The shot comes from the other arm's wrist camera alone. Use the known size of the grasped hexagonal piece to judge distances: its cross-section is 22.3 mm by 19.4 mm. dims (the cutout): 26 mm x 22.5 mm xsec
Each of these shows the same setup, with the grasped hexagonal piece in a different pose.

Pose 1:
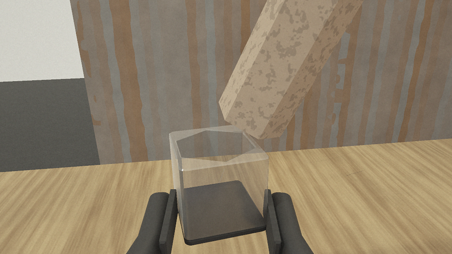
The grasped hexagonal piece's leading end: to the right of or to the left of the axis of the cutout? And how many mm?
11.0 mm right

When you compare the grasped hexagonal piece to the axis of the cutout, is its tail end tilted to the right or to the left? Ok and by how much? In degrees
25° right

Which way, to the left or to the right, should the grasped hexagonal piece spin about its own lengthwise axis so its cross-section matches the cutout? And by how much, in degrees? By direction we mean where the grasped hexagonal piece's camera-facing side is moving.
2° right

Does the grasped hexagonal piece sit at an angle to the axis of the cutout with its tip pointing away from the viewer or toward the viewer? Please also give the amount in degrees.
8° away

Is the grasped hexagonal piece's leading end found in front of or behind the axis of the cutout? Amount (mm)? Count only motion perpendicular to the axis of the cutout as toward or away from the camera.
3.1 mm behind

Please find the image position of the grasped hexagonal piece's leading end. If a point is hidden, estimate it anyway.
(249, 119)

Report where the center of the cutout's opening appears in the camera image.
(214, 143)

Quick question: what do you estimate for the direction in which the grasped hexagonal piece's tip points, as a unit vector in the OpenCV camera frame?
[-0.41, 0.80, 0.43]

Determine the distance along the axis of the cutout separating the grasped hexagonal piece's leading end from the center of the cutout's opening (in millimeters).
6.7

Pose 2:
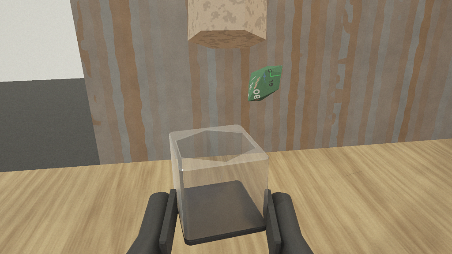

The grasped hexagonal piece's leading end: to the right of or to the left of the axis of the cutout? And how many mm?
4.5 mm right

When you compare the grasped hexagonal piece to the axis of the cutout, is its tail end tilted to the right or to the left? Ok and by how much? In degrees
2° right

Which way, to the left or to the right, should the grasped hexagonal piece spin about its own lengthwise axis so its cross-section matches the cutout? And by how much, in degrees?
9° left

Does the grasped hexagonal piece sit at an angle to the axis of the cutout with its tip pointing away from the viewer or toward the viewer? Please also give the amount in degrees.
20° toward

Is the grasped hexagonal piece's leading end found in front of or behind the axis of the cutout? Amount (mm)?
1.1 mm behind

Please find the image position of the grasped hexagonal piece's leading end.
(226, 40)

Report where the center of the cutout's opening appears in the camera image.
(214, 143)

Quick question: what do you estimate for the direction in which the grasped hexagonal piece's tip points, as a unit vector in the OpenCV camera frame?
[-0.01, 1.00, 0.01]

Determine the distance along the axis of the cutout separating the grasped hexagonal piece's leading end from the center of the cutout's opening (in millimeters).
31.2

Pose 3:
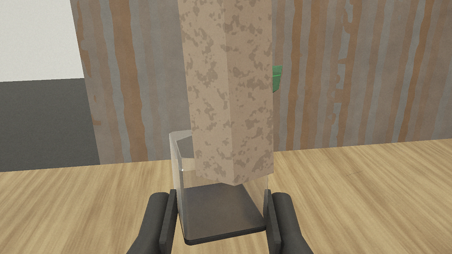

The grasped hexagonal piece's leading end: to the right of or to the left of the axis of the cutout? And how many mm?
5.7 mm right

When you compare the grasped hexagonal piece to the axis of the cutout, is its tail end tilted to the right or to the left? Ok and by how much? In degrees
2° left

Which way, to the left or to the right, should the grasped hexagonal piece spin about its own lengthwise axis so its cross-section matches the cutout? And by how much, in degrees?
17° right

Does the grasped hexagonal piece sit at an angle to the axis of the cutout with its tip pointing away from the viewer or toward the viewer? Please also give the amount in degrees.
0°

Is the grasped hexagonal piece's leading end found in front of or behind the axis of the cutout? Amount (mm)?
16.3 mm in front

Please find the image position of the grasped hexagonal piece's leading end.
(234, 164)

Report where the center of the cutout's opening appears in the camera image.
(214, 143)

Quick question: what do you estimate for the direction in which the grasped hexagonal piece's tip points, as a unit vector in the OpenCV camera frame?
[0.06, 0.94, 0.34]

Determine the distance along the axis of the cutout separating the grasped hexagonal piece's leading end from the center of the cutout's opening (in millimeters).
0.9

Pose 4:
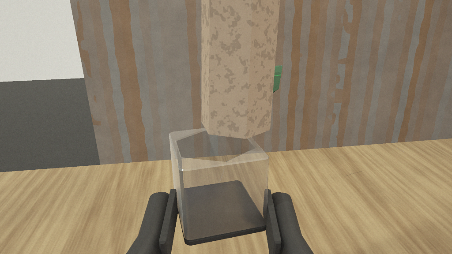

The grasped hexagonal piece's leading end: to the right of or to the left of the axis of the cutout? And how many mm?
6.6 mm right

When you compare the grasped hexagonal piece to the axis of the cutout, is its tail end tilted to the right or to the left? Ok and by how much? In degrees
3° right

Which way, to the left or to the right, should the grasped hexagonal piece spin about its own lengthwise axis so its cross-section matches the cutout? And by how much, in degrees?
0°

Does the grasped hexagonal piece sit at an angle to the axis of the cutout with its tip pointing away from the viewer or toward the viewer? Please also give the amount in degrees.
1° toward

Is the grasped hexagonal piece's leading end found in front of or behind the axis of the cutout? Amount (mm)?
2.8 mm behind

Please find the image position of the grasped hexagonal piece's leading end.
(234, 125)

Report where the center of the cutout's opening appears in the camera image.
(214, 143)

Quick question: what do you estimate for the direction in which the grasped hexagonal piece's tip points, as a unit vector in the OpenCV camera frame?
[-0.03, 0.94, 0.34]

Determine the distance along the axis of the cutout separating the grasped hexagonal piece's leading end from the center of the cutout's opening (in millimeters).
4.6
